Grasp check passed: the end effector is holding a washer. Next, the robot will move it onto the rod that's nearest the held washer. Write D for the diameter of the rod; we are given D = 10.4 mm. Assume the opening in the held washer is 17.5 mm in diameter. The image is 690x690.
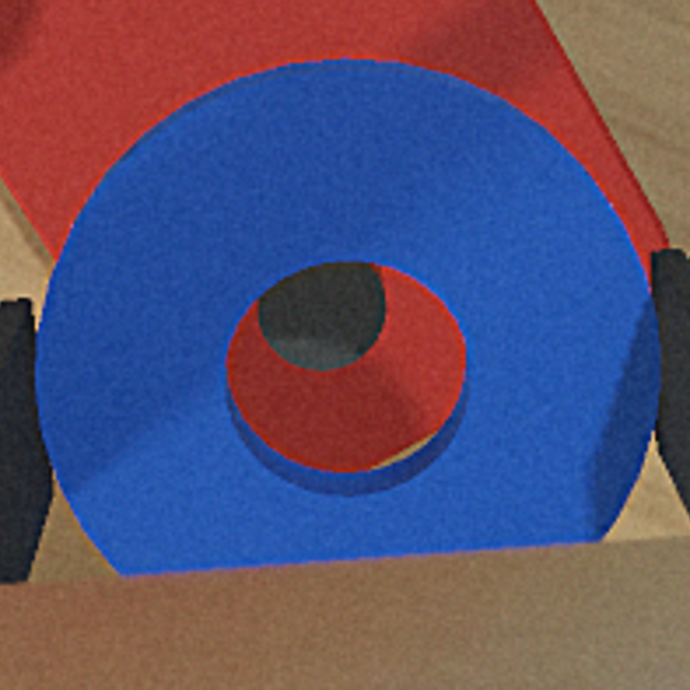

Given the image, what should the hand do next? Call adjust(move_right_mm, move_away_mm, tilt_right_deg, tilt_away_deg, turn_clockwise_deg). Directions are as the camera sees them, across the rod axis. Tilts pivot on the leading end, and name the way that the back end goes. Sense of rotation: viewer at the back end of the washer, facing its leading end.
adjust(-1.6, 0.6, 0, 0, 0)
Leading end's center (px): (346, 359)
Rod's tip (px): (321, 308)
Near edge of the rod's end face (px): (317, 245)
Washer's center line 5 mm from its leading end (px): (347, 380)
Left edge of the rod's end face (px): (256, 312)
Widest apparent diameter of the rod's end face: 130 px
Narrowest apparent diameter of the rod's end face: 124 px
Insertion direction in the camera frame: [0.01, -0.28, 0.96]
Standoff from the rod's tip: 16.5 mm
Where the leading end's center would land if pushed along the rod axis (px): (341, 299)
